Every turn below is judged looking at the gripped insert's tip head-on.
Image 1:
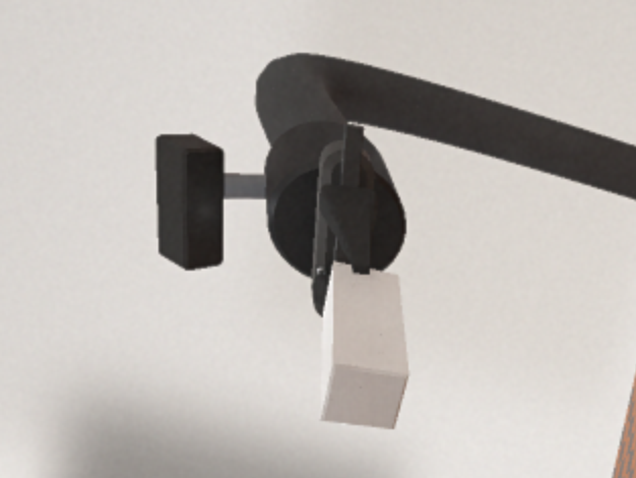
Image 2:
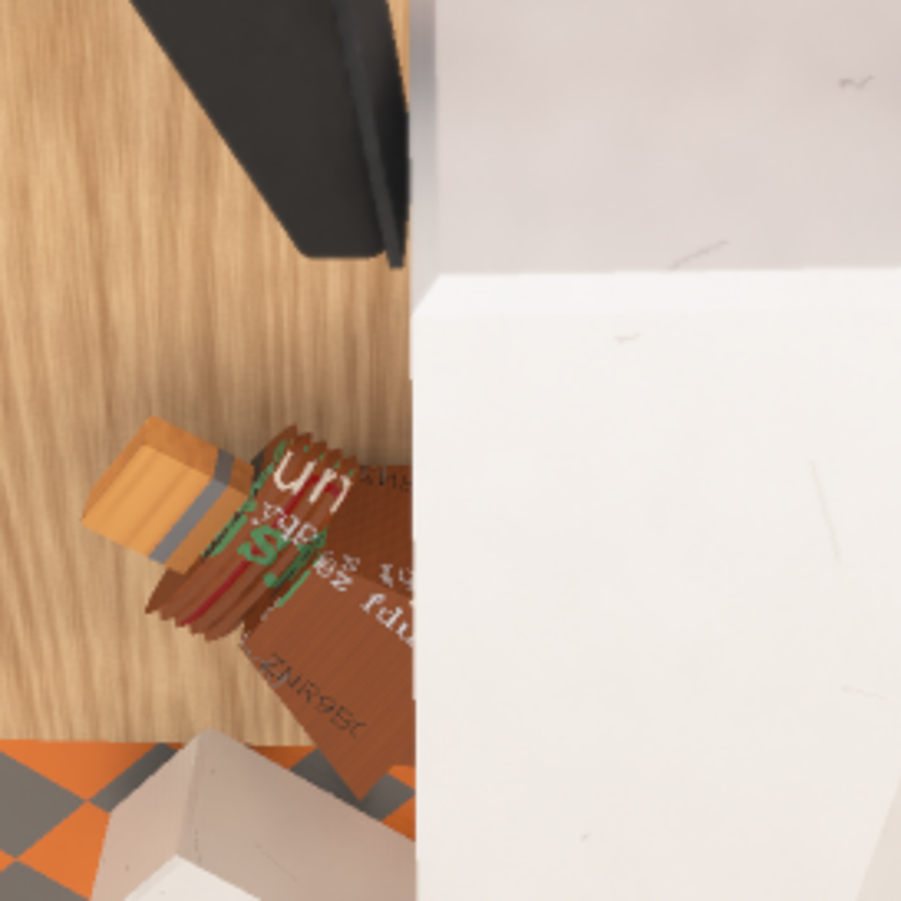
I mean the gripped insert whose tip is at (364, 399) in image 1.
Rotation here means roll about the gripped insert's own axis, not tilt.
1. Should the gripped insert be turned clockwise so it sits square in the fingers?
No

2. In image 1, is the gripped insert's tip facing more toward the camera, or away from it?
Toward
